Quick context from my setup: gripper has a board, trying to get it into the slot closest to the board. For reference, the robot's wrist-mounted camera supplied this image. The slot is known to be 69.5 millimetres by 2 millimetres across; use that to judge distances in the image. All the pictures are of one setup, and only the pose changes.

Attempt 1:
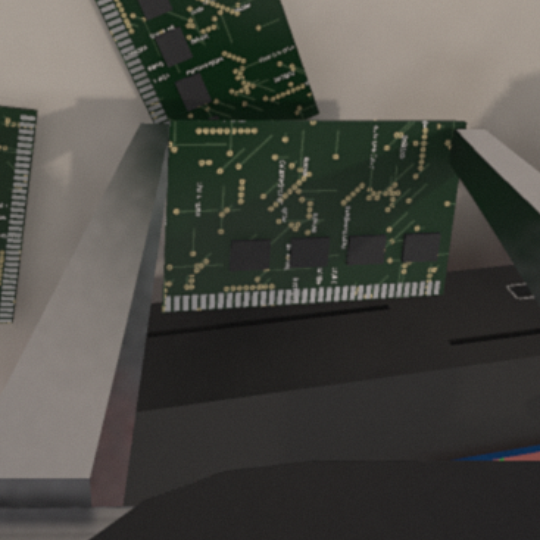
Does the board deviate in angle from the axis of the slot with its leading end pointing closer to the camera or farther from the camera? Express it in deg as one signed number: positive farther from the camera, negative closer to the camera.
-9
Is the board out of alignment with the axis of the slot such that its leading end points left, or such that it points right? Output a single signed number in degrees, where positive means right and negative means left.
0
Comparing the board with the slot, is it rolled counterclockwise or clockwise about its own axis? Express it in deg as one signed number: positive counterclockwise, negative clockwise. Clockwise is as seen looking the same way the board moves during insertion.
0
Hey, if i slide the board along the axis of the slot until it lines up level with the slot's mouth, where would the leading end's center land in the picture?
[303, 360]
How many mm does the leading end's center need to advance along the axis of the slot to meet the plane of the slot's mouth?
18 mm

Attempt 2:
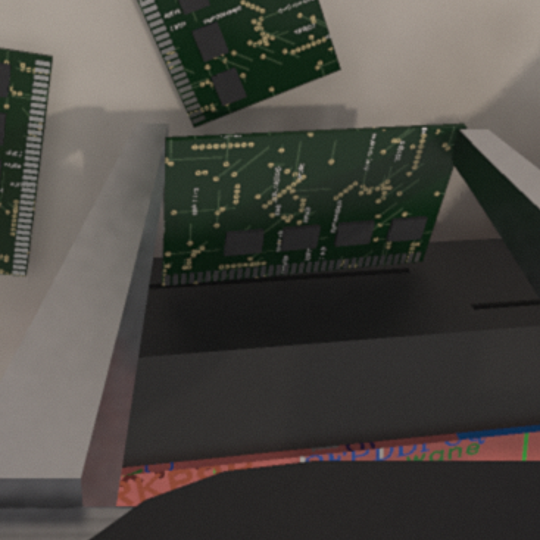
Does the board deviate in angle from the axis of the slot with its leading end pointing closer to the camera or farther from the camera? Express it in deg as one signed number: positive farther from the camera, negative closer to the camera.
10
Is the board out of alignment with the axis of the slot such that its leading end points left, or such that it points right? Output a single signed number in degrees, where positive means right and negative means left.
-4
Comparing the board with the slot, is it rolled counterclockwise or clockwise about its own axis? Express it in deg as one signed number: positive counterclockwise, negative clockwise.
3
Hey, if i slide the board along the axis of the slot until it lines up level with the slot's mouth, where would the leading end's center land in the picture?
[296, 278]
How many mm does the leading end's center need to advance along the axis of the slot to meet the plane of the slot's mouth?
2 mm

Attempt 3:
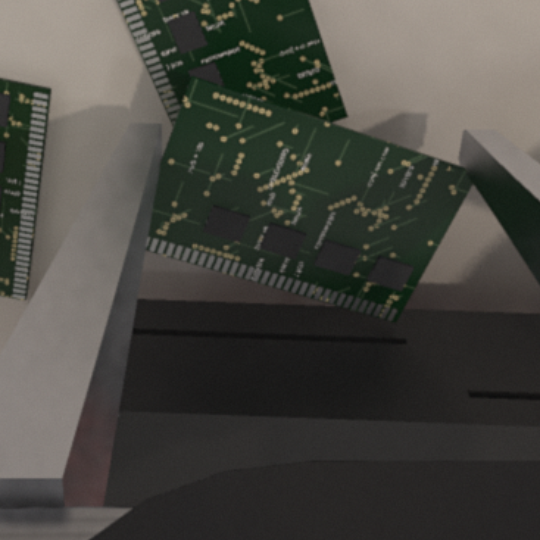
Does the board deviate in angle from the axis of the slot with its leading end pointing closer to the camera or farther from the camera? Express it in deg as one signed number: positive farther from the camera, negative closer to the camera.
-3
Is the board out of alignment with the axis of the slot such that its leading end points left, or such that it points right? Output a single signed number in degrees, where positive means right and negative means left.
-18
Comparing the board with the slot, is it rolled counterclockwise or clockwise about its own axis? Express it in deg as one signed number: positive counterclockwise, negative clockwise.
2
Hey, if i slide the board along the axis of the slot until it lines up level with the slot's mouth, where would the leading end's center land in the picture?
[264, 325]
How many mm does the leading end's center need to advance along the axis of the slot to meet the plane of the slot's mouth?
13 mm

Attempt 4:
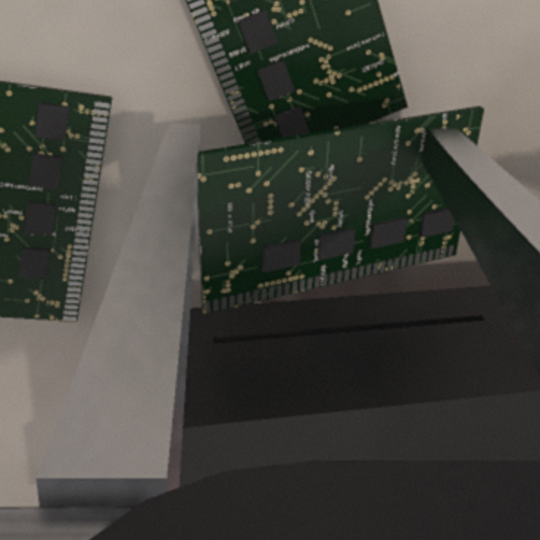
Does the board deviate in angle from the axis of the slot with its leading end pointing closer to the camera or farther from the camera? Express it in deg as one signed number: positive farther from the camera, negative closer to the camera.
6
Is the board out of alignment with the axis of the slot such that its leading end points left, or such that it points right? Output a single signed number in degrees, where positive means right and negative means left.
1
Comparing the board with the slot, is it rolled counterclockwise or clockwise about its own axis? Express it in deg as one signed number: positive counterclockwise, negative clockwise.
9
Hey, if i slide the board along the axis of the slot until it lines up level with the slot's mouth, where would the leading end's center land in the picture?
[332, 310]
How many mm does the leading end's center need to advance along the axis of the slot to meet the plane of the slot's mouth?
9 mm

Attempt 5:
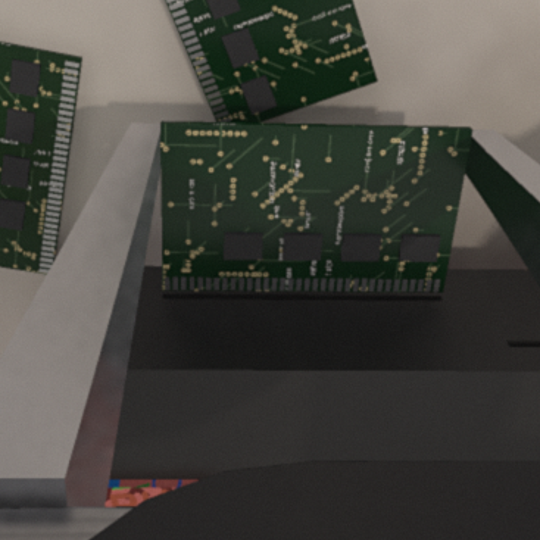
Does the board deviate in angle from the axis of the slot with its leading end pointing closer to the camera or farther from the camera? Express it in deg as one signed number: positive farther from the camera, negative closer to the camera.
0
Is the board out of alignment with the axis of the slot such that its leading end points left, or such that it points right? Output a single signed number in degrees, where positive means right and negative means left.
0
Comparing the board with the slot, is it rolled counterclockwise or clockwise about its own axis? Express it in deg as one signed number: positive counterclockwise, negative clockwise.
0
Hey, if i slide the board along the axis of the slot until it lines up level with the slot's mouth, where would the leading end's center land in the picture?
[303, 297]
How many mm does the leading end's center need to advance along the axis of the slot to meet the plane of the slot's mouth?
2 mm

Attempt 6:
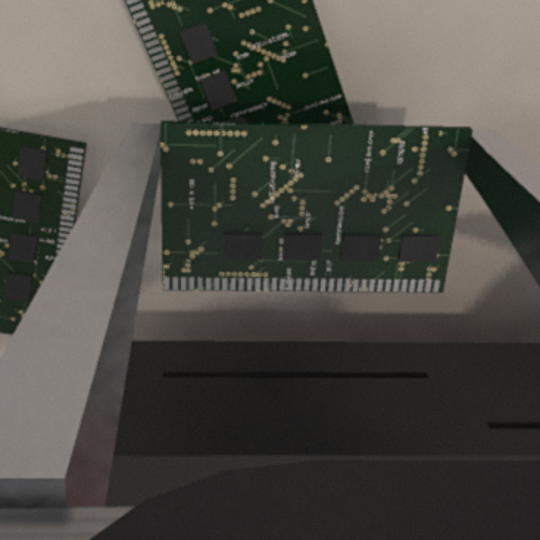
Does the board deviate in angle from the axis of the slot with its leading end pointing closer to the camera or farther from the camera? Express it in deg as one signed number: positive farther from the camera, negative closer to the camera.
0
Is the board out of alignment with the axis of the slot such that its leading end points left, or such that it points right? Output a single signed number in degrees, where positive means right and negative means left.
0
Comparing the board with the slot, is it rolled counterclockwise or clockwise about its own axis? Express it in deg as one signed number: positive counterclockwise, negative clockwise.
0
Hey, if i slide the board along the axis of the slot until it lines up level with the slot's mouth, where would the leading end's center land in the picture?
[296, 374]
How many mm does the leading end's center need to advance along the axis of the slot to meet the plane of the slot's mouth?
27 mm

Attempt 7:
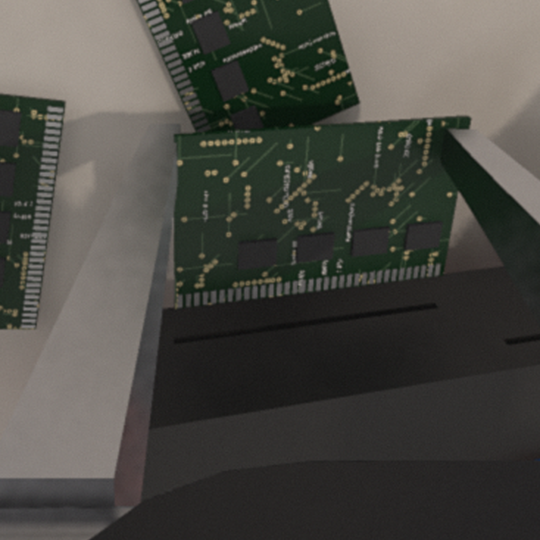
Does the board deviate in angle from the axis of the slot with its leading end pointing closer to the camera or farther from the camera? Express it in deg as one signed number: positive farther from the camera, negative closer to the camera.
0
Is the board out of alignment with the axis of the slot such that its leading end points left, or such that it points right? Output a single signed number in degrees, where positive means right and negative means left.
0
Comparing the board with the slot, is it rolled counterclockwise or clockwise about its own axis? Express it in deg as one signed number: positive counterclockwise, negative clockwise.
0
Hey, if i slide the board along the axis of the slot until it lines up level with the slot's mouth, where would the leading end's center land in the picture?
[311, 322]
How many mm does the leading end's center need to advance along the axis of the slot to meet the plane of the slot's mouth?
10 mm

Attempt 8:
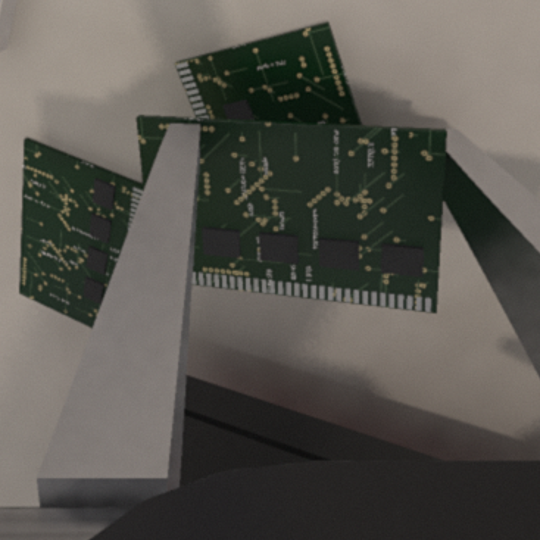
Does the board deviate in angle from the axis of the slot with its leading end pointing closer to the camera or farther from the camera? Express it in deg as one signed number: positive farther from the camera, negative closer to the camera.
-6
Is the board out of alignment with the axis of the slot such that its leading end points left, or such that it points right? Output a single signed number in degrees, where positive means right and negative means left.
4
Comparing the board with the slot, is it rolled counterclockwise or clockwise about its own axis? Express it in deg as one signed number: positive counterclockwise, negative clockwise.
6
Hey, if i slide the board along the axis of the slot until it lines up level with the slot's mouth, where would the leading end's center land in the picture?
[278, 435]
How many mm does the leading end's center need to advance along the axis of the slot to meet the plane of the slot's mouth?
50 mm
